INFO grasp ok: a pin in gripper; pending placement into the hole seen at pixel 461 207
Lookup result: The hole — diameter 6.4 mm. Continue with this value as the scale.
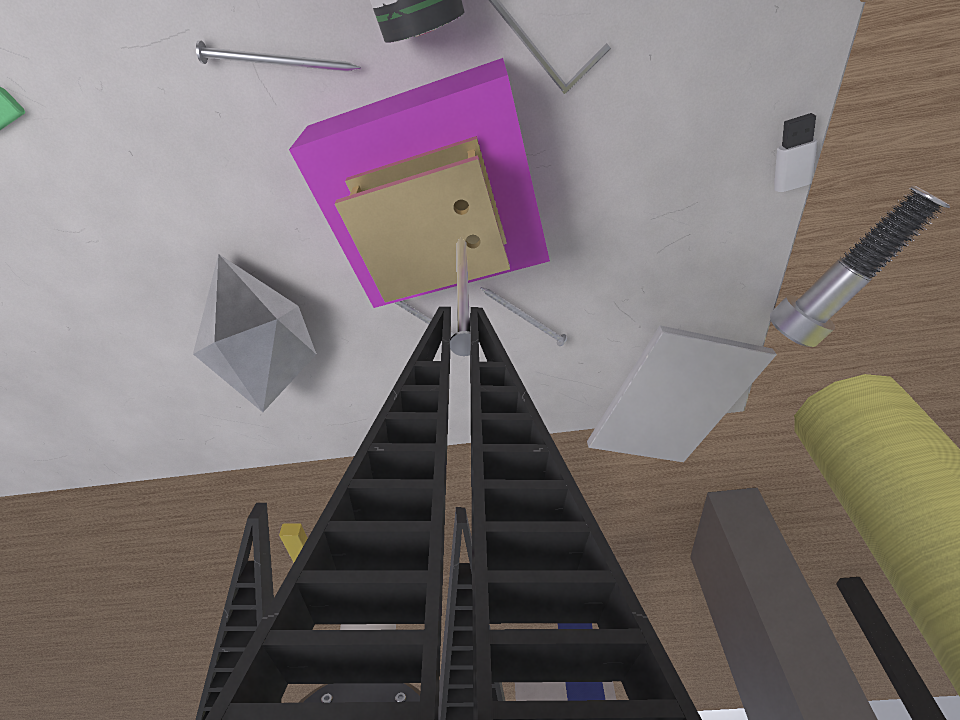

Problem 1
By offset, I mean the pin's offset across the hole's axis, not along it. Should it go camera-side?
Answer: Yes.

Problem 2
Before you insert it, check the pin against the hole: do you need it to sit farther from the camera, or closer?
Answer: Closer
